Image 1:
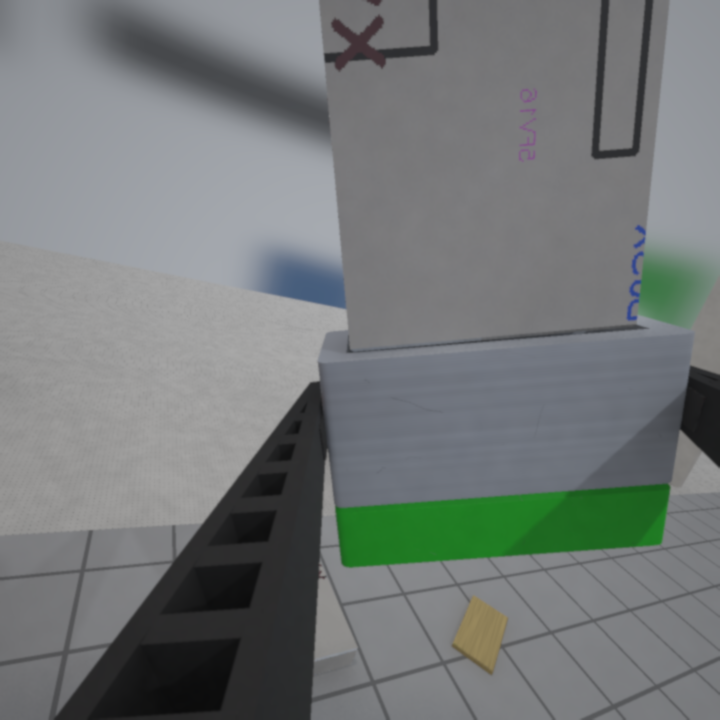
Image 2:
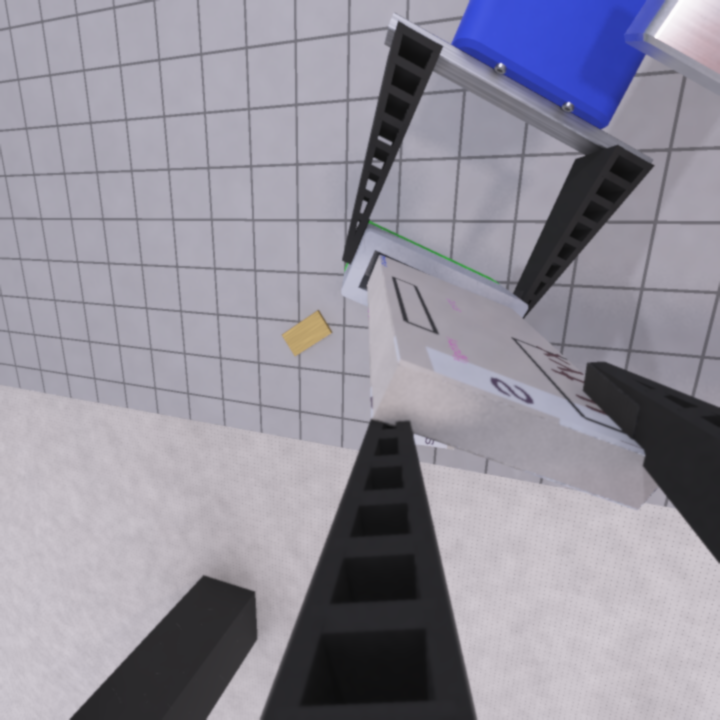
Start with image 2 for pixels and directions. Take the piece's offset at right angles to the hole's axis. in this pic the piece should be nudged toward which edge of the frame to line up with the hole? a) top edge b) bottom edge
b
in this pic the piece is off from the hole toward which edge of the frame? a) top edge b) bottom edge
a
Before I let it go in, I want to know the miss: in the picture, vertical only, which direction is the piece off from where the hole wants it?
Up
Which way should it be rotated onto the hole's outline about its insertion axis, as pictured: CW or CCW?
CW
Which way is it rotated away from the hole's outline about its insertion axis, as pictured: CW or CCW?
CCW
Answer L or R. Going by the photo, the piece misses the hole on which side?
R
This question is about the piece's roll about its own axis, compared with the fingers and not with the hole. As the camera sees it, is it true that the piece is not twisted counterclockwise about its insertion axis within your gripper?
Yes
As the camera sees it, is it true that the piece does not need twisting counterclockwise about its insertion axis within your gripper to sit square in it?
No
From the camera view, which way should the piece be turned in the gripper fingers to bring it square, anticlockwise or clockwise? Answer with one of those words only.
anticlockwise
